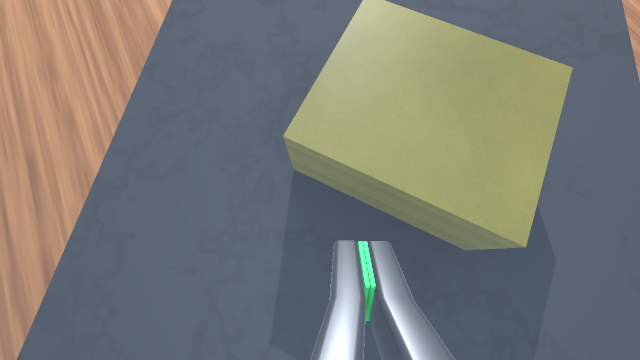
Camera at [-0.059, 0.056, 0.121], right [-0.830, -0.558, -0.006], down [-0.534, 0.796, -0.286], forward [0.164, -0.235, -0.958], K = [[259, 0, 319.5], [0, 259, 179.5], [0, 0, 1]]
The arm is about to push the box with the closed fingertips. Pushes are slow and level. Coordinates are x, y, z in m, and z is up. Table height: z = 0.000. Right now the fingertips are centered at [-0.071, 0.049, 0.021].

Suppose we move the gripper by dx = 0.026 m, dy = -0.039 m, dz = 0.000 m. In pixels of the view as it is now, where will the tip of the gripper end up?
[356, 143]

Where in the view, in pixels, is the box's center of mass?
[416, 124]

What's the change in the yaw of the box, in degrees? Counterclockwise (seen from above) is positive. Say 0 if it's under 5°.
-18

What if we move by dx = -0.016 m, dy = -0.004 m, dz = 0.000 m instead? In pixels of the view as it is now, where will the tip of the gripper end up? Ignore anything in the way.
[405, 274]
